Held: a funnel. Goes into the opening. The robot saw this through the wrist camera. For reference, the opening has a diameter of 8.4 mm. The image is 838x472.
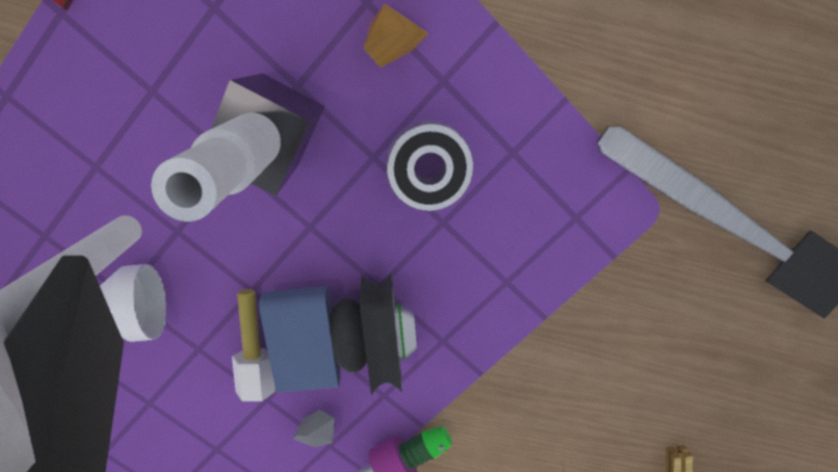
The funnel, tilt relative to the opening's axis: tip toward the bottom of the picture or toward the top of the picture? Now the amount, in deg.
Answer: 0°

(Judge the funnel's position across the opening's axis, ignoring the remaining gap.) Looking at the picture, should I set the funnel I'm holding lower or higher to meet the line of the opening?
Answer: higher

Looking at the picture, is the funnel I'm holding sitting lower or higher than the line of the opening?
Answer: lower

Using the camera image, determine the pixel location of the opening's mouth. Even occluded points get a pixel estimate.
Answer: (183, 190)

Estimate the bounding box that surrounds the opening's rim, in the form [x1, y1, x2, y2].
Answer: [165, 172, 202, 208]

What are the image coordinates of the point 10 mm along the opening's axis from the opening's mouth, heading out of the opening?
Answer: (169, 200)

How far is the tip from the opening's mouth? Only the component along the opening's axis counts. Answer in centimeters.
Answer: 2.72 cm

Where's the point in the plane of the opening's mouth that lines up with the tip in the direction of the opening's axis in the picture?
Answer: (174, 195)
